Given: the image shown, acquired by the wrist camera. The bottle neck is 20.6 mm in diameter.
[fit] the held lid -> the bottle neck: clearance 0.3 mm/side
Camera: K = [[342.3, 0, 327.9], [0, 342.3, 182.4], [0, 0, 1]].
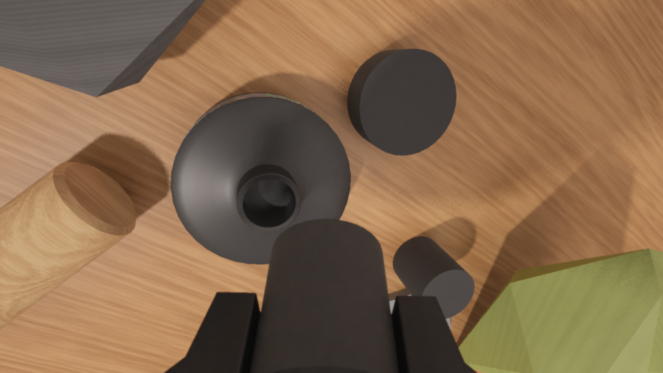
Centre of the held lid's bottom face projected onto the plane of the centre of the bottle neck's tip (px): [301, 198]
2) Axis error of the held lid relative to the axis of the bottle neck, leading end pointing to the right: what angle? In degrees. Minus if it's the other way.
18.2
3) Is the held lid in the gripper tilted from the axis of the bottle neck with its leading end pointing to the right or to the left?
Right
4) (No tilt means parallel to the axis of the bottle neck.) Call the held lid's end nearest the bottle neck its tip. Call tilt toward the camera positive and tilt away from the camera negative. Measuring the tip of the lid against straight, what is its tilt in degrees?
+16.5°
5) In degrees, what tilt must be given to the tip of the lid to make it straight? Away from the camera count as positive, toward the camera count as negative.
+16.5°
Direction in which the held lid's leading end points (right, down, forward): [0.01, -0.64, 0.77]
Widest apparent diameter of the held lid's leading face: 111 px
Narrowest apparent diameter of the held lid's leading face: 70 px
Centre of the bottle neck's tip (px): [269, 203]
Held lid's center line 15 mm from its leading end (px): [325, 317]
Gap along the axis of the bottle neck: 35.1 mm
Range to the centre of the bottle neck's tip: 11.2 cm
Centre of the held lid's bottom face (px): [327, 256]
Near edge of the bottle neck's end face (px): [260, 176]
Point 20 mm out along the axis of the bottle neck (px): [275, 233]
